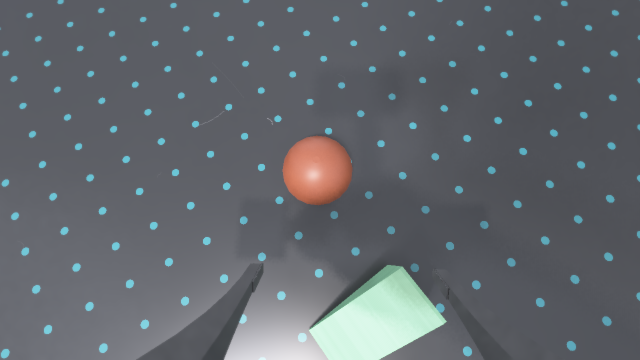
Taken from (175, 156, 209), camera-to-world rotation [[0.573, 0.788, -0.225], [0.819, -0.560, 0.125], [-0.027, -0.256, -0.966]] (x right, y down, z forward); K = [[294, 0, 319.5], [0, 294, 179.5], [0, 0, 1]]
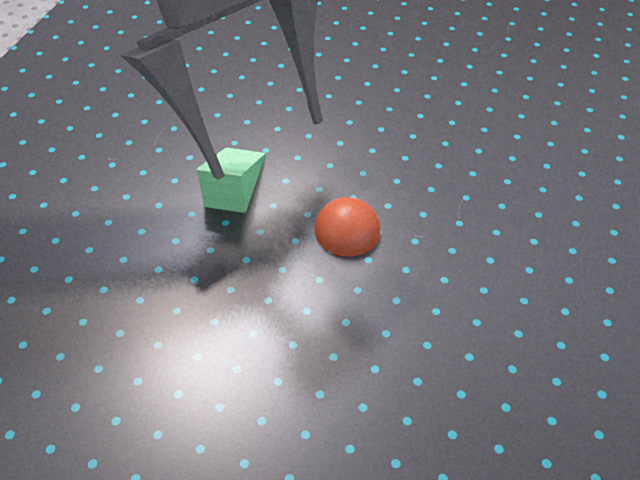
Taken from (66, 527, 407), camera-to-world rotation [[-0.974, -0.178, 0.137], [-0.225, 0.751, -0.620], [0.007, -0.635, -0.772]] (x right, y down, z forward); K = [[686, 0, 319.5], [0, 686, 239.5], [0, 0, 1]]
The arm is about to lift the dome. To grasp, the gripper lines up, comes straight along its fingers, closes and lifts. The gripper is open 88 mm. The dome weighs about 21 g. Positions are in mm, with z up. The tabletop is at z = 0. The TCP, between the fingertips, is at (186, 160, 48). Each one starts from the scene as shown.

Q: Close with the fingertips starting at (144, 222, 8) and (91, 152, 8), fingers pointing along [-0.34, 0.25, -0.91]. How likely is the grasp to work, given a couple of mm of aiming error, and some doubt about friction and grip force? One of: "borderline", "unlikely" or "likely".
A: likely

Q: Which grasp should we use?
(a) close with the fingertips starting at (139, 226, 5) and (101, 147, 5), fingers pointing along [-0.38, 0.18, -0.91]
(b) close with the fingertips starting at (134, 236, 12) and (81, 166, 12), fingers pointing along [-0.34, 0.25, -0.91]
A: (a)
